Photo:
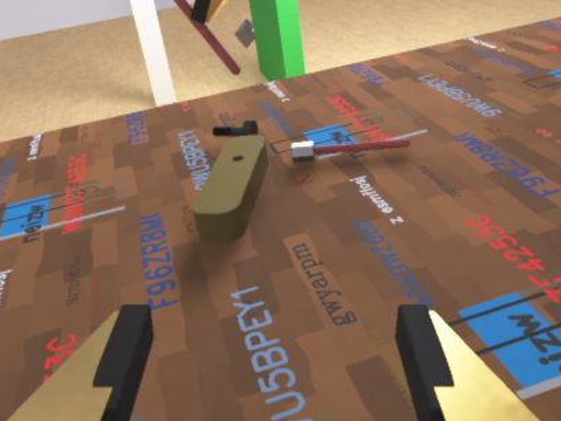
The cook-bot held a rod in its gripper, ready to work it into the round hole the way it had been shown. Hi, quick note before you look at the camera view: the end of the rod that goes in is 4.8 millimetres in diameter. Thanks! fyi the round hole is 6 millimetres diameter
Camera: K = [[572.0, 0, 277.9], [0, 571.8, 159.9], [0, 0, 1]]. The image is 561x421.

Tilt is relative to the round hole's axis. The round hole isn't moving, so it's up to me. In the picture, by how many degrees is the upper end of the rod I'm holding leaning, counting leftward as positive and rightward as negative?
29°
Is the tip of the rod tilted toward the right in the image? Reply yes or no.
yes
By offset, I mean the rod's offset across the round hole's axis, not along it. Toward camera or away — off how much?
3.4 mm away from the camera.
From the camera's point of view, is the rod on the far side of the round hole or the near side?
The far side
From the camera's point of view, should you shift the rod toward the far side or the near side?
The near side
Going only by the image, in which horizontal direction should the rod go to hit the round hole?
Leftward
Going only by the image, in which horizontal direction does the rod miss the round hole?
Rightward
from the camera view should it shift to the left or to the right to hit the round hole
to the left
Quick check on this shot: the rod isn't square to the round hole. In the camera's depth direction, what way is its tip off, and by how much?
Toward the camera, 12°
